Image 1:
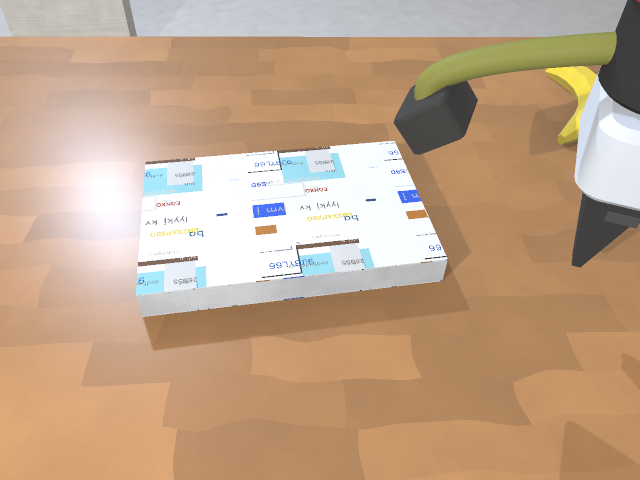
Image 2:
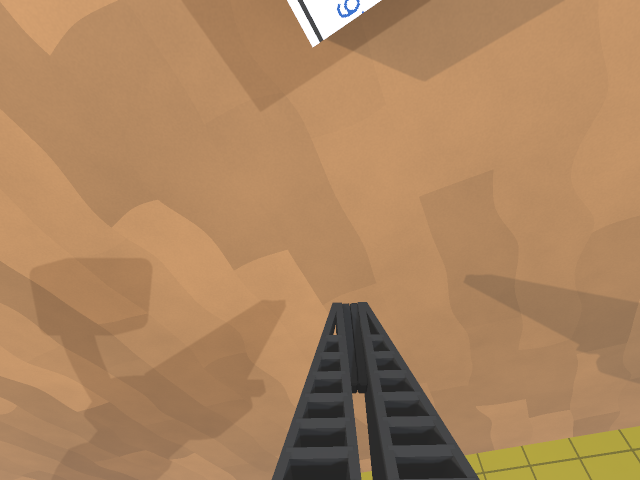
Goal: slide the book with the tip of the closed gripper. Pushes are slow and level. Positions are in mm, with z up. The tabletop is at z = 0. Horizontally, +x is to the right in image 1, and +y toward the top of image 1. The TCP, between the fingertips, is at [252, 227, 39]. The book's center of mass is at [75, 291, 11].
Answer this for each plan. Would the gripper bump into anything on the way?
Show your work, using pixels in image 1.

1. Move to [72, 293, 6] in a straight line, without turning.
Path of the gripper's tip: [576, 260] to [280, 220]
Height above the table: 39 mm to 6 mm
After 105 mm, a finger hits the book at [406, 240].
Answer: Yes.
